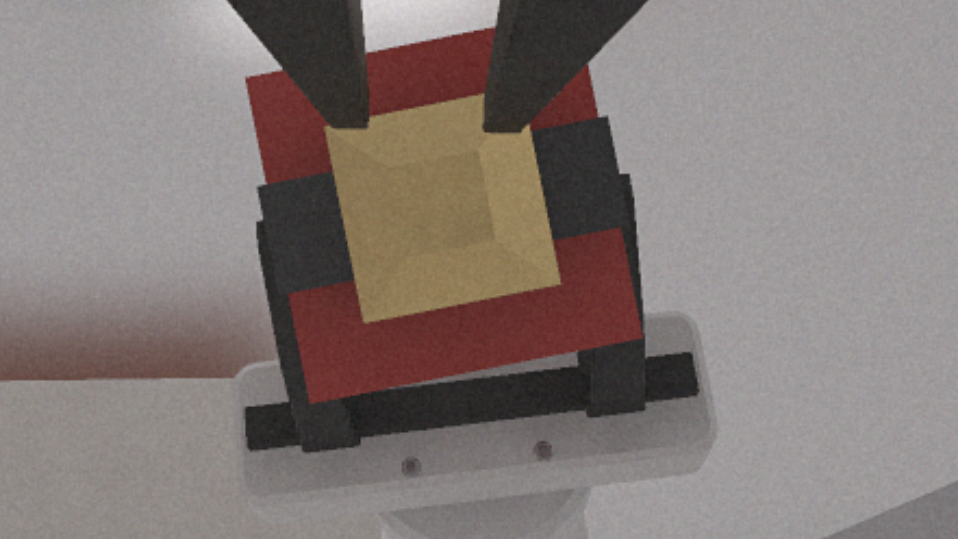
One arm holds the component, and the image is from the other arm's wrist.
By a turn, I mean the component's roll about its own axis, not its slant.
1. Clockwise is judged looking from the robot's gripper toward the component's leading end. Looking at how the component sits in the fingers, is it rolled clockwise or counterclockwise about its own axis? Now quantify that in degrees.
4.1° clockwise

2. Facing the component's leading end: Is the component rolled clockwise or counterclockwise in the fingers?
counterclockwise

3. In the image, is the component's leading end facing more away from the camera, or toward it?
toward

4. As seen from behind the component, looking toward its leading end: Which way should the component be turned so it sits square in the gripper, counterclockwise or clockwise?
counterclockwise
